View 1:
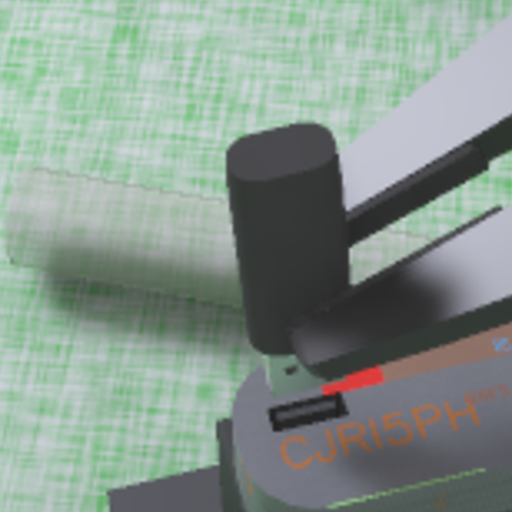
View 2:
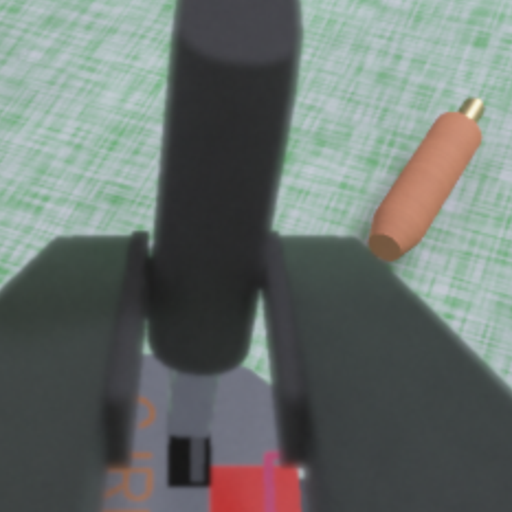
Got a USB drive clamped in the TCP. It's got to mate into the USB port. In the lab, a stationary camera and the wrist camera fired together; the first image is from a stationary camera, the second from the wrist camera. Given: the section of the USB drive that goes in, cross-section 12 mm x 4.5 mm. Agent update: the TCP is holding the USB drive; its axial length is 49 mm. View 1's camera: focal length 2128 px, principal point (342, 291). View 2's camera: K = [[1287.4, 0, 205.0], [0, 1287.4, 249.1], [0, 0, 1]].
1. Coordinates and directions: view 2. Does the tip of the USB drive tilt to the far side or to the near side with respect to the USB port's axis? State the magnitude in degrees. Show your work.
If it were straight, the USB drive would be seen about 37° from end-on
It's seen about 39° from end-on
Its tail end leans 39 - 37 = 2° to the far side, so its tip points to the near side
Final answer: Near side, 2 degrees
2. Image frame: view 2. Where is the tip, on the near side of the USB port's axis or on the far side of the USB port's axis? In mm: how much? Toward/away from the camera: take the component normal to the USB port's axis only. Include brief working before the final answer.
View 2: tip at (188, 391), USB port at (189, 440)
View 1: tip at (306, 379), USB port at (307, 411)
Let g be the gap along the axis, d the offset away from view 2's camera, and s the offset to the right in view 2
s ≈ -0.1 mm
In view 2 it looks 5.1 mm out along the axis: 0.57 g + 0.82 d = 5.1
In view 1 it looks 5.0 mm out along the axis: 0.57 g - 0.22 d + 0.79 s = 5.0
Solving: g = 8.9 mm, d = 0.0 mm
Final answer: 0.0 mm
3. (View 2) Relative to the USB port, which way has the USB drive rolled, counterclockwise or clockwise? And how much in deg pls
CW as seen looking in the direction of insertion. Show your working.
Across its tip, its midline runs from (166, 390) to (209, 393)
Matched to the USB port, that would run from (166, 390) to (209, 393)
So it's rolled about 0°
Final answer: 0 degrees
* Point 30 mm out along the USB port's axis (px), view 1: (305, 294)
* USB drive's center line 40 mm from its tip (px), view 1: (286, 195)
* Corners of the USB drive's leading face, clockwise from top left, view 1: (265, 378), (340, 359), (347, 380), (273, 399)
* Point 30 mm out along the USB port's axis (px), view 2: (186, 256)
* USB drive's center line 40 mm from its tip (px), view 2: (228, 91)
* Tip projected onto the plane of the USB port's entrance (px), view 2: (189, 439)
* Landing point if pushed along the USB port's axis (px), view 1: (307, 412)
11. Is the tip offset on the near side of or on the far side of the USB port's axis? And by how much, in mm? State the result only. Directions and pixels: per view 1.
Near side, 0.1 mm
